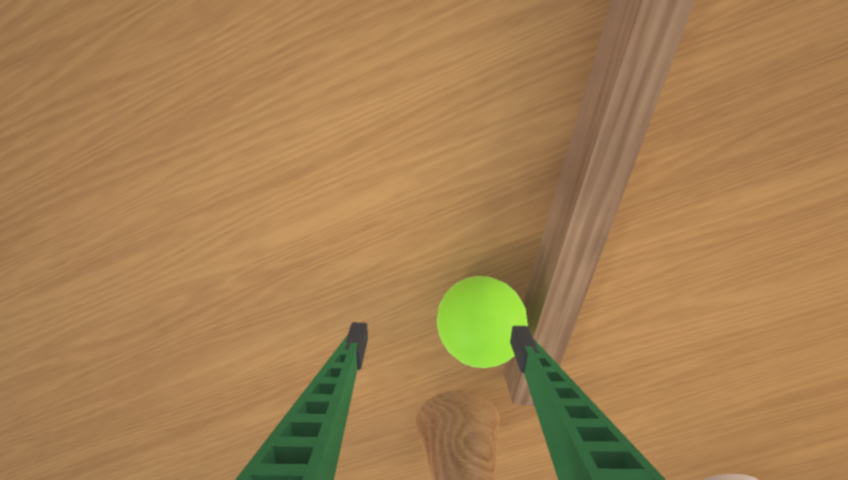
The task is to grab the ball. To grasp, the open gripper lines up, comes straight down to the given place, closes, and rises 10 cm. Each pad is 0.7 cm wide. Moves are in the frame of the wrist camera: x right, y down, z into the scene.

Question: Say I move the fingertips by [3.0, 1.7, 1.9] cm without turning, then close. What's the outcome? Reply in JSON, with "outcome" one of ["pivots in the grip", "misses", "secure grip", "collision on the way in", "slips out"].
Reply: {"outcome": "misses"}

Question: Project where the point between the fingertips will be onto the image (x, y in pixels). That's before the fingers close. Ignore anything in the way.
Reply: [497, 356]

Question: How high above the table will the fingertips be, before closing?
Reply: 5.8 cm

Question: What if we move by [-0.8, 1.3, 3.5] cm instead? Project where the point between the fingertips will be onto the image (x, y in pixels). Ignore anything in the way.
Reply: [421, 339]

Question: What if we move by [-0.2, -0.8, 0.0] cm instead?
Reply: [434, 315]

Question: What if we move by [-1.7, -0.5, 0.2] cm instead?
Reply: [402, 319]

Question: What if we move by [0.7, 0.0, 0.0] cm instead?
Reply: [454, 333]
